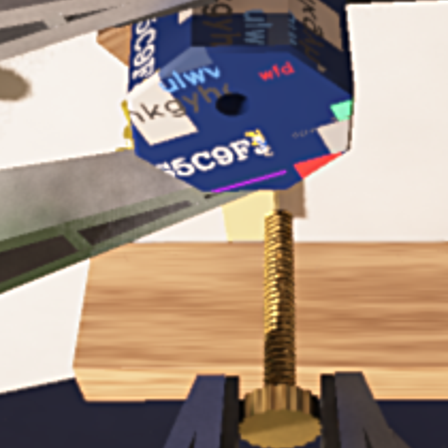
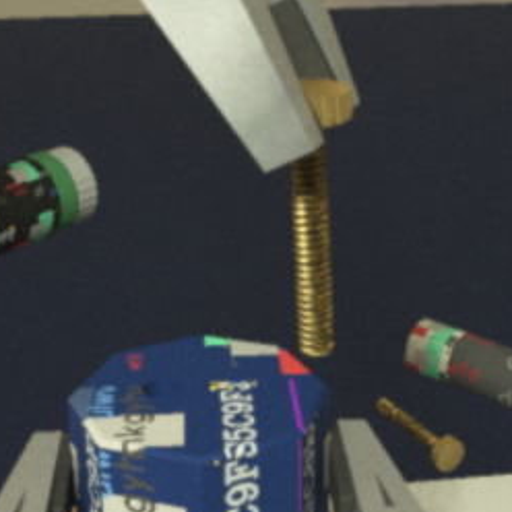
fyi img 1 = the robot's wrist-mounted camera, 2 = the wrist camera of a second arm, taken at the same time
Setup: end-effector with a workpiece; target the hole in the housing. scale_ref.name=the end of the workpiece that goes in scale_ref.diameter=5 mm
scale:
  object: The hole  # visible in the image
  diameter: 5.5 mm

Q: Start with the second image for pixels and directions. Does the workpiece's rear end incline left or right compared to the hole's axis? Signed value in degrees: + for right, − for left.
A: -2
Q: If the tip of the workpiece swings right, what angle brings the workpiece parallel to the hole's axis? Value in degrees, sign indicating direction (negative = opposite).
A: -2
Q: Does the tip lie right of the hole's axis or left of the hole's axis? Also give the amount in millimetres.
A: Right, 22.4 mm
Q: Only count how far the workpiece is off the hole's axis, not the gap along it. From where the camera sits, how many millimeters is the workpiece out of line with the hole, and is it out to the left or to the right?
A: 22.4 mm, to the right
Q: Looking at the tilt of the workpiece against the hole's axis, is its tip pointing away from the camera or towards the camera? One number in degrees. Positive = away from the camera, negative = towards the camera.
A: 1
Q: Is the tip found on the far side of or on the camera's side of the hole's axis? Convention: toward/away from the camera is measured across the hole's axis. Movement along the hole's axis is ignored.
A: Camera's side
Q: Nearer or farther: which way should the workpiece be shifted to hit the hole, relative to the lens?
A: Farther
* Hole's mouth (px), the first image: (233, 104)
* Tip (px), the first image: (278, 217)
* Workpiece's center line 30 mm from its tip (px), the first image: (279, 379)
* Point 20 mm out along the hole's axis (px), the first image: (234, 209)
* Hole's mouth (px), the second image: (160, 388)
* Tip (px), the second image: (316, 349)
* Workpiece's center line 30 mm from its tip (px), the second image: (308, 147)
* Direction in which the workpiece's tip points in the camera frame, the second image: [0.06, 0.95, 0.29]
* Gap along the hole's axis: 6.2 mm
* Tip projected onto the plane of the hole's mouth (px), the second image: (316, 388)
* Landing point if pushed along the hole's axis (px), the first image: (277, 187)
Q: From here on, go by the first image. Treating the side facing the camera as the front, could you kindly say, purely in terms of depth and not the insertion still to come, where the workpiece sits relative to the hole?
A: Behind it
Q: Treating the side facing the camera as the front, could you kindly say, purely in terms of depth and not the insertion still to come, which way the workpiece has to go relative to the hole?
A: Toward the front
